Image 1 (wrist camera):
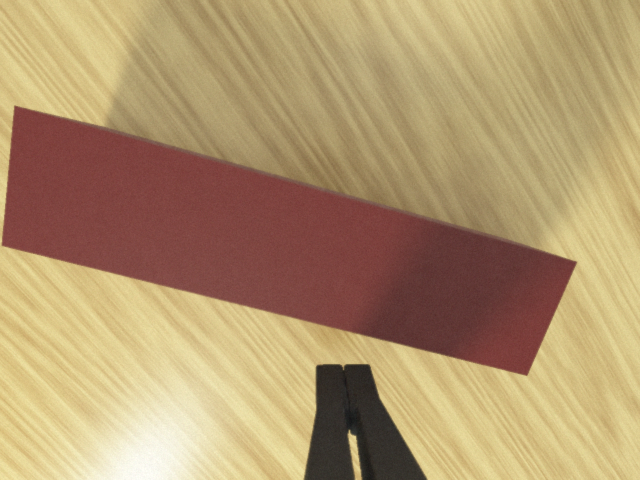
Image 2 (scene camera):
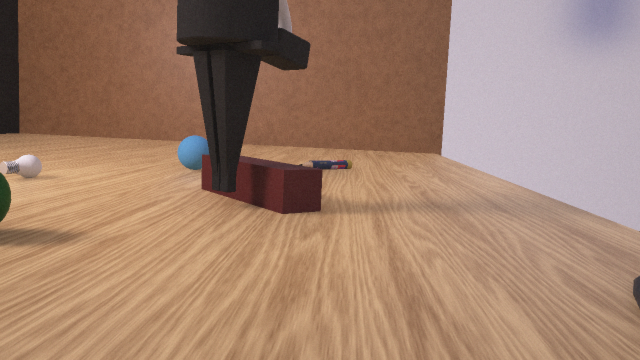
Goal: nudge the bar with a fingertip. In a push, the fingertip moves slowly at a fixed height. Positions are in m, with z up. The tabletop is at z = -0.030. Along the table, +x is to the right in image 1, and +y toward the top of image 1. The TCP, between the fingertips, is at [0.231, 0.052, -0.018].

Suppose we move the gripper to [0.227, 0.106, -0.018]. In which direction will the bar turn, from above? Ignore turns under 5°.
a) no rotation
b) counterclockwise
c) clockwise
b

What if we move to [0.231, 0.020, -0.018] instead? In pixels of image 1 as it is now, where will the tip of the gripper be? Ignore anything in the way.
[341, 453]

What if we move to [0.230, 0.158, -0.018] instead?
[345, 33]

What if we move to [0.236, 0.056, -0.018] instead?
[356, 364]

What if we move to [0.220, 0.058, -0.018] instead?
[310, 359]

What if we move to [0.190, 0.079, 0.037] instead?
[108, 436]

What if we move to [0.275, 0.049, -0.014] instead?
[473, 389]
